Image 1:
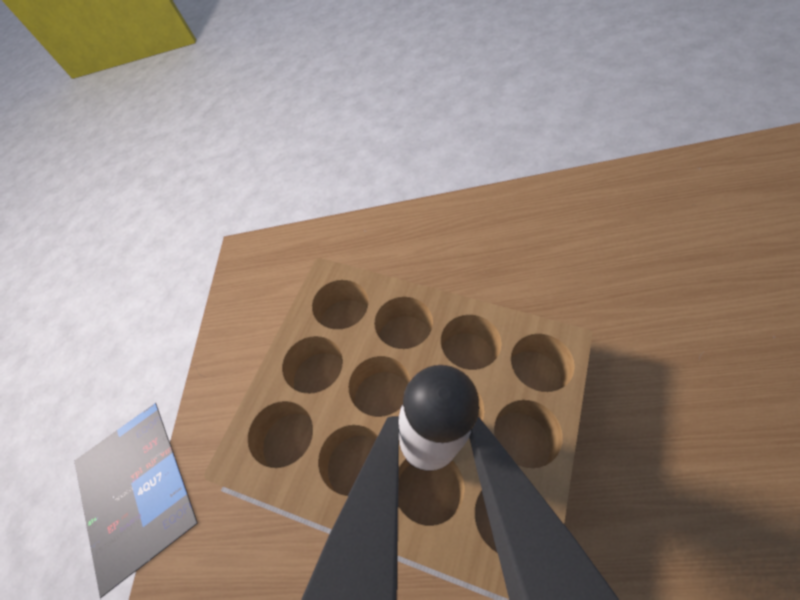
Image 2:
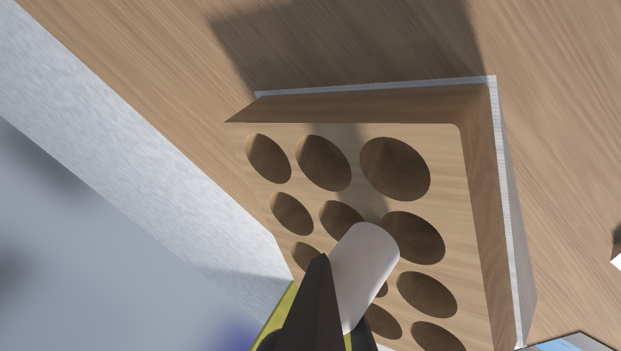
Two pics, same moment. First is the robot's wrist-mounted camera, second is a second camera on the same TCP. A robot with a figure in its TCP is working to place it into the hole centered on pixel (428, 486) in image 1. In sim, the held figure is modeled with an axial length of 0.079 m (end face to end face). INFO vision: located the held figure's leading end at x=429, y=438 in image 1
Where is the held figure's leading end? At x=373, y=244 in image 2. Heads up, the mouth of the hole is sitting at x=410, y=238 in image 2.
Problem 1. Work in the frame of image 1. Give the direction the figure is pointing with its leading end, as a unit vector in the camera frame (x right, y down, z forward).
[0.00, 0.44, 0.90]
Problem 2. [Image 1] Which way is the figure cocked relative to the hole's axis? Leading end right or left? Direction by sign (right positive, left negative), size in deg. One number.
-2
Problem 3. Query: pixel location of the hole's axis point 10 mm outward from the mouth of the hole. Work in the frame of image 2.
x=400, y=254
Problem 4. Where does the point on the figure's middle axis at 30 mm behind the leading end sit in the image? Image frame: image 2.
x=340, y=289
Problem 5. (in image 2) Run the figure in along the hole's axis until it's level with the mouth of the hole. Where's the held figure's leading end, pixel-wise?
x=376, y=240
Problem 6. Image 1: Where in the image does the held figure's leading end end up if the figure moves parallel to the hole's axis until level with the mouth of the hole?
x=429, y=440
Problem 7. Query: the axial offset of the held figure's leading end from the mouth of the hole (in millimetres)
3 mm
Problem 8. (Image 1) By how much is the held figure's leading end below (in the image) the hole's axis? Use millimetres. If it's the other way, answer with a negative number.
-19
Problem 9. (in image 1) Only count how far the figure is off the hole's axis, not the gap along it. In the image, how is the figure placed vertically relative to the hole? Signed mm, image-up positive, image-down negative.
+19 mm
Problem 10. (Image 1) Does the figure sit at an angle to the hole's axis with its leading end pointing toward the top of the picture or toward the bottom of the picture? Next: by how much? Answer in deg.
up, 3°
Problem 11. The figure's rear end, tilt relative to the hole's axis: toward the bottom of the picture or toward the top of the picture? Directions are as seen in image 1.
down
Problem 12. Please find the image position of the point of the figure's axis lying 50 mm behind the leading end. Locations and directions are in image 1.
x=437, y=415
